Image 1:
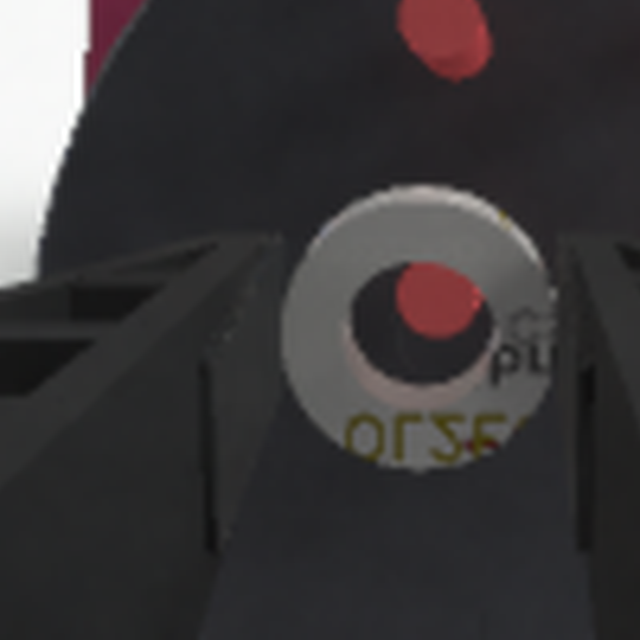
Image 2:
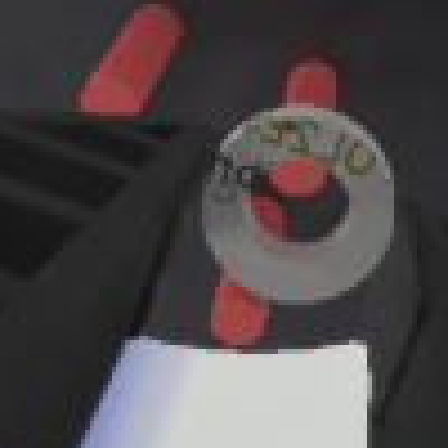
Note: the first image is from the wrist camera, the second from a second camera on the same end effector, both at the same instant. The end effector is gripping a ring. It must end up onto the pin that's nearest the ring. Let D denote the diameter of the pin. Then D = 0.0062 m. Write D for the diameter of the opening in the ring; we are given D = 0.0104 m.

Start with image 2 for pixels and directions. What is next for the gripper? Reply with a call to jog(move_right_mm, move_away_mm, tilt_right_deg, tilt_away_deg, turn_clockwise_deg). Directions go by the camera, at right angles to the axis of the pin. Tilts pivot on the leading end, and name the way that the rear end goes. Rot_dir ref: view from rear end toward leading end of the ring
jog(-0.8, 0.8, 0, 11, 0)
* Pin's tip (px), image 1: (437, 295)
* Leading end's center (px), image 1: (422, 315)
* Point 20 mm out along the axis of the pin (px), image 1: (416, 319)
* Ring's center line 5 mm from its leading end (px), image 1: (419, 335)
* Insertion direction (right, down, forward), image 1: [0.03, 0.06, 1.00]
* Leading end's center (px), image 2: (300, 194)
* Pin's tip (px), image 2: (297, 170)
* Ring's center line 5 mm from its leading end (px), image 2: (297, 211)
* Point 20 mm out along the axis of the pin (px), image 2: (277, 273)
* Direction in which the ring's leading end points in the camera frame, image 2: [0.01, -0.20, 0.98]
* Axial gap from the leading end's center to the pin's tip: 6.5 mm
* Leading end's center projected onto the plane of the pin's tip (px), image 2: (305, 165)
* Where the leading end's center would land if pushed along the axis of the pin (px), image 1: (429, 307)
